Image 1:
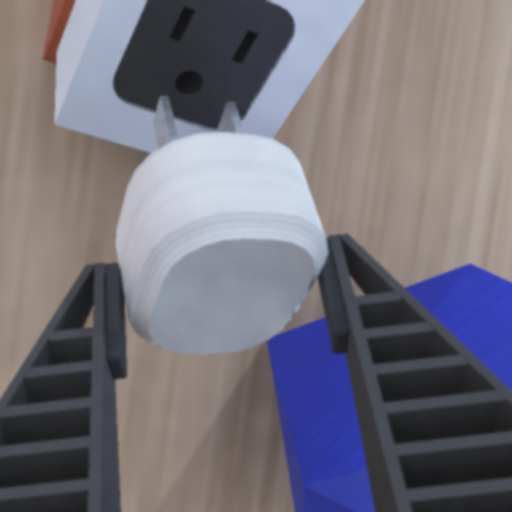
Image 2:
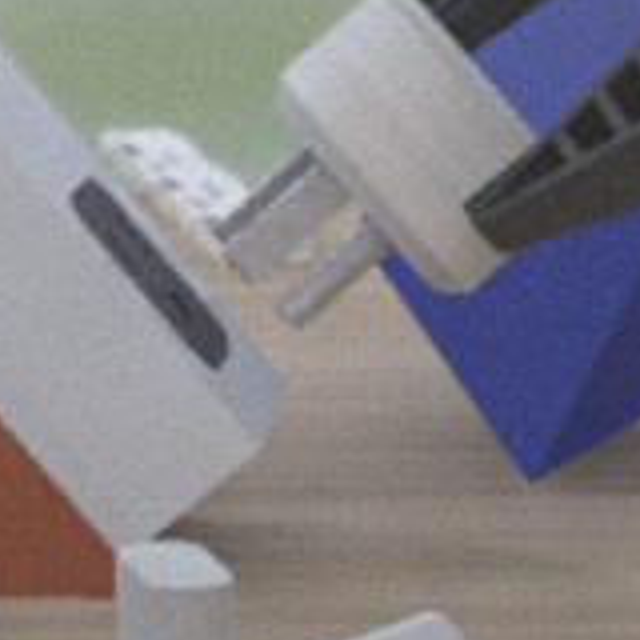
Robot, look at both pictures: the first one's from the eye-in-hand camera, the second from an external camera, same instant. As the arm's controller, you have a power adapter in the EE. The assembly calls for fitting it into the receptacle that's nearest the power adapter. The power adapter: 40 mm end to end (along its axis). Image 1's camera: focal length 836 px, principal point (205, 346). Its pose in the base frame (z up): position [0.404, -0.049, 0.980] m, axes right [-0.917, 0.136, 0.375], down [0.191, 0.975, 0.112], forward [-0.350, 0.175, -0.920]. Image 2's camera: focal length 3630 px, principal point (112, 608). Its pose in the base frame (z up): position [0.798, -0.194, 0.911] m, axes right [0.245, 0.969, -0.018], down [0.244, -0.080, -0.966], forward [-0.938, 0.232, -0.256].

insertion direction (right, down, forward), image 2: [-0.75, 0.61, 0.26]
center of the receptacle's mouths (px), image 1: (202, 58)
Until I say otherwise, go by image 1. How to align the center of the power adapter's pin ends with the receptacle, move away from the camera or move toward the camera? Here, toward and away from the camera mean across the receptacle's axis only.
toward
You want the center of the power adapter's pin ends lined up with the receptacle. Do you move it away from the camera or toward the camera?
toward
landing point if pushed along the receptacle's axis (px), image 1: (183, 100)
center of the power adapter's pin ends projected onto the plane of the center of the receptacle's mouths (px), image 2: (203, 330)
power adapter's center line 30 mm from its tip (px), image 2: (429, 134)
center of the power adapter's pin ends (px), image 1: (186, 132)
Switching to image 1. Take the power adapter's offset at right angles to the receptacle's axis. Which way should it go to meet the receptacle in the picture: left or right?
Right
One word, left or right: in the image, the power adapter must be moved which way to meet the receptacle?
right
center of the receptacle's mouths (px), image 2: (153, 273)
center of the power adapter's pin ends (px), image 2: (256, 286)
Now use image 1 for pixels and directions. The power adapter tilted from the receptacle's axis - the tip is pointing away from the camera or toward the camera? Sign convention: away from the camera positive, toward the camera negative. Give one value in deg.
-3
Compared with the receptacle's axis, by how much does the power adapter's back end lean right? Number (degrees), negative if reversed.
6
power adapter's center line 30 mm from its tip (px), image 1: (218, 254)
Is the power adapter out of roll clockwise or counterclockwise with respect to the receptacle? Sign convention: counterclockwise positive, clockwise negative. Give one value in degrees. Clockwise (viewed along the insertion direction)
10
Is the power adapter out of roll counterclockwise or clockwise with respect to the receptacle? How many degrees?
counterclockwise, 10°
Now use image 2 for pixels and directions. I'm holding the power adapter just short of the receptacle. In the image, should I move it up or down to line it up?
up
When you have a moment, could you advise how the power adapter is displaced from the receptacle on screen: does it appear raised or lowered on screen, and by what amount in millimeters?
Lowered, 10.1 mm
